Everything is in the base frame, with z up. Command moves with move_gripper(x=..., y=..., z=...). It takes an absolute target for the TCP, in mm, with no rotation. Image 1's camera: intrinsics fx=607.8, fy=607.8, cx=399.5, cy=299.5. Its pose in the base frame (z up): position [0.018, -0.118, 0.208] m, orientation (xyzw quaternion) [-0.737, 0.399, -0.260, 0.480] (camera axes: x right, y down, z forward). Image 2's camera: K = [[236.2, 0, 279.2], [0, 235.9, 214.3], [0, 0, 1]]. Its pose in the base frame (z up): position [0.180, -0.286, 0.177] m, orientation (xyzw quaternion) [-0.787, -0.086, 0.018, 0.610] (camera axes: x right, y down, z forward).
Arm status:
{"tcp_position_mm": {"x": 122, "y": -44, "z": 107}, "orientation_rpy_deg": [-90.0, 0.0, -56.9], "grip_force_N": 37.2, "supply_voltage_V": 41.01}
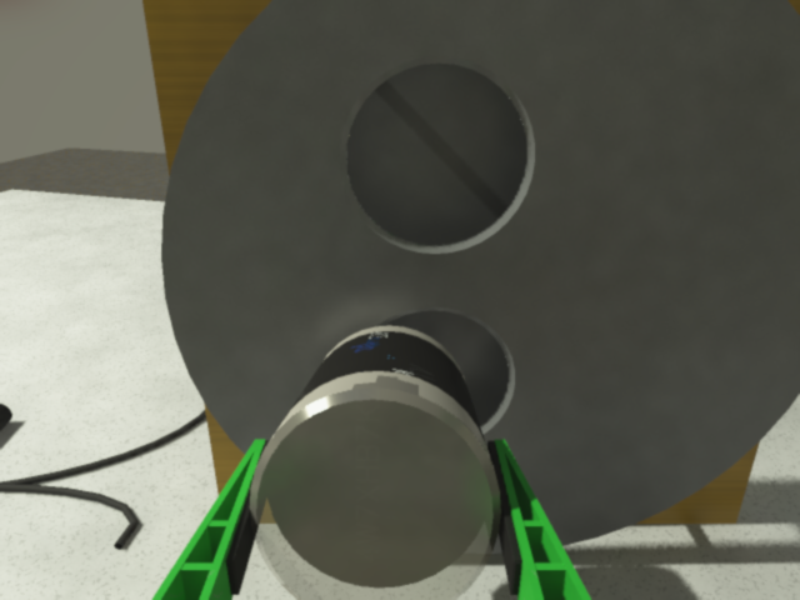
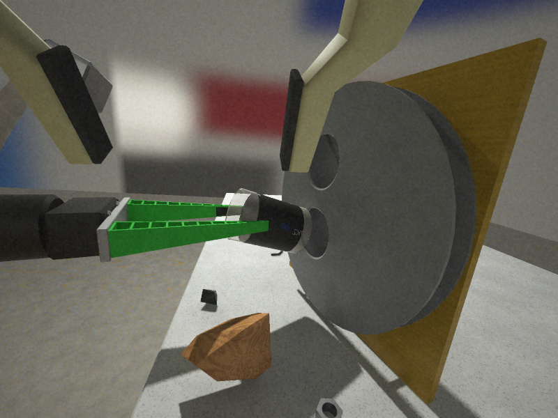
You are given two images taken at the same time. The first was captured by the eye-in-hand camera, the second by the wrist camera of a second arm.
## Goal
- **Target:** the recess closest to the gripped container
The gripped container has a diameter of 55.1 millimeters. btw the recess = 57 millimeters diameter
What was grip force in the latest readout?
37.2 N
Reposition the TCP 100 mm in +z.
move_gripper(x=122, y=-44, z=207)
